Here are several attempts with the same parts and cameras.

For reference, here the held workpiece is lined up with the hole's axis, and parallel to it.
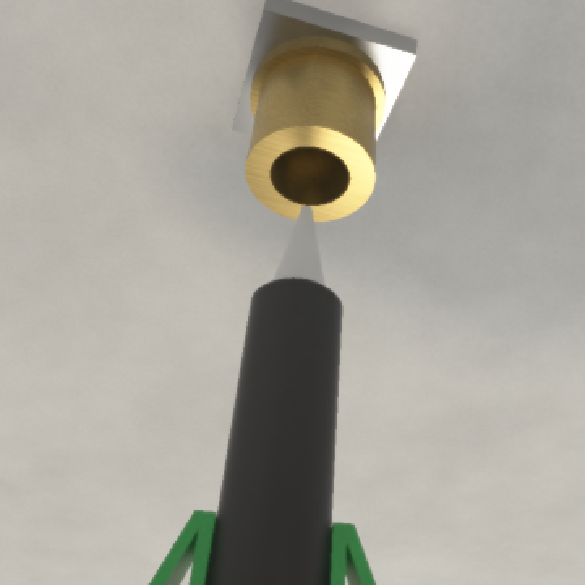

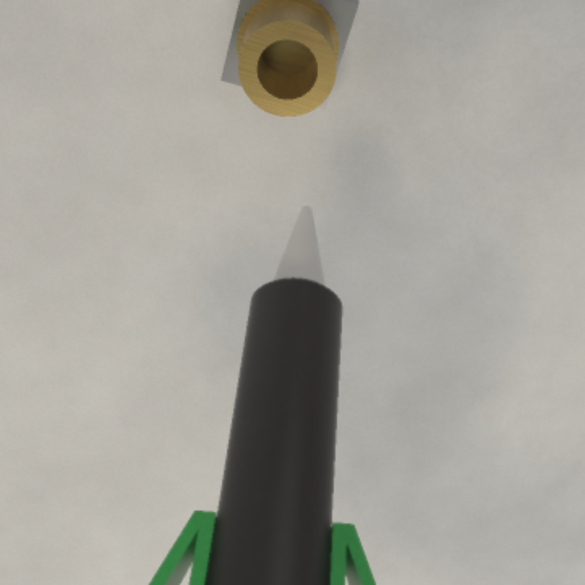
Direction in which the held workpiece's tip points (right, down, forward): [0.05, -0.75, 0.66]
